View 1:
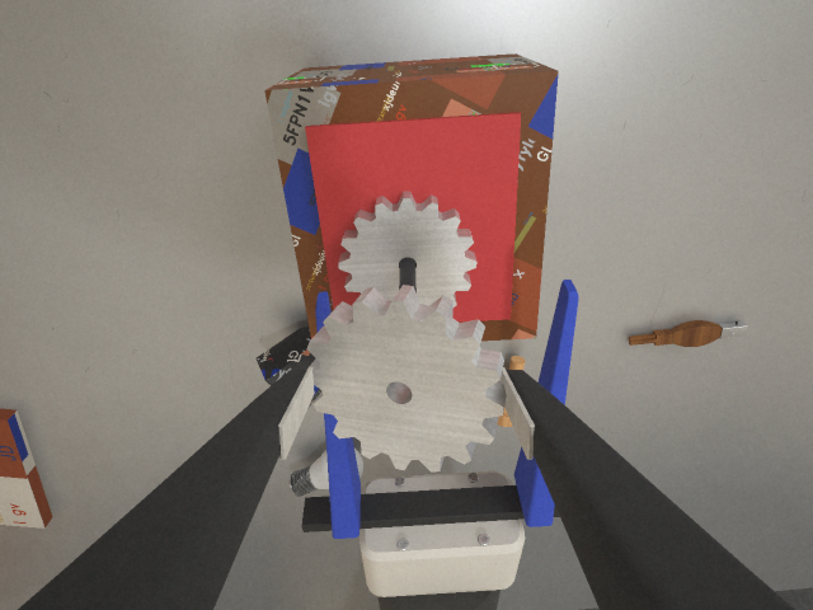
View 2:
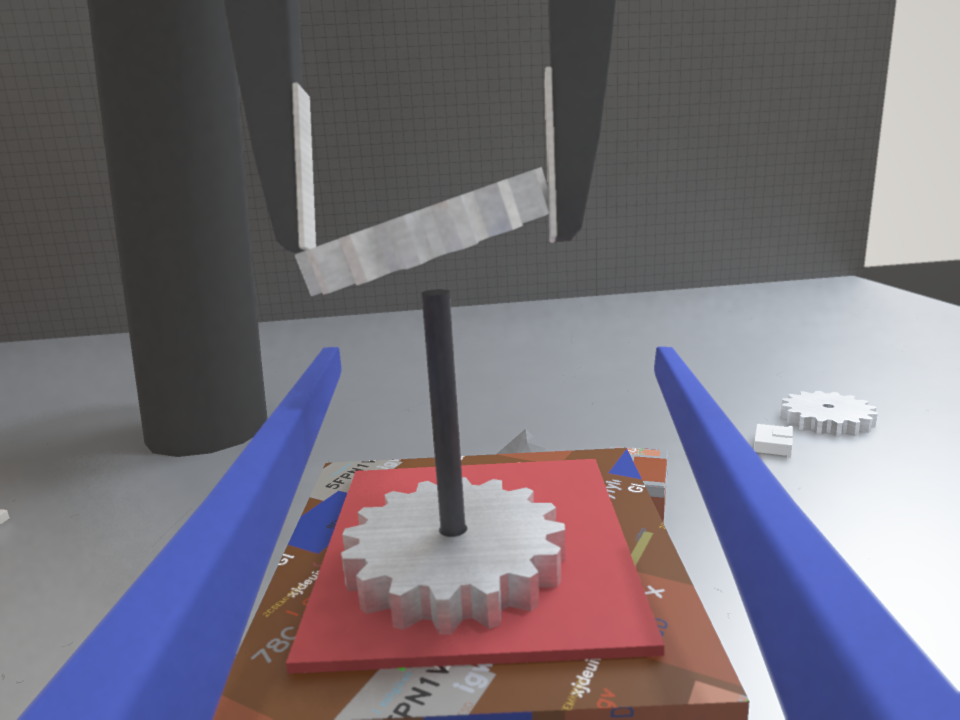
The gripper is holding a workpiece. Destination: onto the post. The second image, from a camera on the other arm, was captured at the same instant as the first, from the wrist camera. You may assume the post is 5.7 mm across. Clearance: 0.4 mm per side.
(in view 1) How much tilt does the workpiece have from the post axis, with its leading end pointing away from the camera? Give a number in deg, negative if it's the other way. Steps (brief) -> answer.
Leading end at (408, 374)
10 mm back along its center line: (396, 397)
If it were straight, that would be at (408, 400)
The difference has a component of 1.7 px towards the camera
At about 3.22 px/mm, that's 1.7 / 3.22 = 0.5 mm
Its tail end leans asin(0.5 / 10) = 3° that way, so its leading end points away from the camera
Final answer: 3

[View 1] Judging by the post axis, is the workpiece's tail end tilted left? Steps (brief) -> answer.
Leading end at (408, 374)
10 mm back along its center line: (396, 397)
If it were straight, that would be at (408, 400)
The difference has a component of 11.7 px left
At about 4.2 px/mm, that's 11.7 / 4.2 = 2.8 mm
Its tail end leans asin(2.8 / 10) = 16° that way, so its leading end points right
Final answer: yes

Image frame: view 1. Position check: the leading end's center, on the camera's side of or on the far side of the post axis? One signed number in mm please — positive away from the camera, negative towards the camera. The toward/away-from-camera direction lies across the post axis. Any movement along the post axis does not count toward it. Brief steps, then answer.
View 1: leading end at (408, 374), post at (408, 354)
View 2: leading end at (432, 250), post at (435, 292)
Let g be the gap along the axis, d the offset away from view 1's camera, and s the offset to the right in view 1
s ≈ 0.1 mm
In view 1 it looks 5.1 mm out along the axis: 0.59 g + 0.81 d = 5.1
In view 2 it looks 8.1 mm out along the axis: 0.98 g - 0.2 d - 0.03 s = 8.1
Solving: g = 8.3 mm, d = 0.2 mm
Final answer: 0.2
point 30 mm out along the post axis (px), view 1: (408, 435)
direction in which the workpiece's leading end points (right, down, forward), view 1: [0.28, -0.44, 0.85]
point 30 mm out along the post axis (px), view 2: (423, 135)
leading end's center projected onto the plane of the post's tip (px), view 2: (435, 292)
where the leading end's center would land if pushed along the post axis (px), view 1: (408, 354)
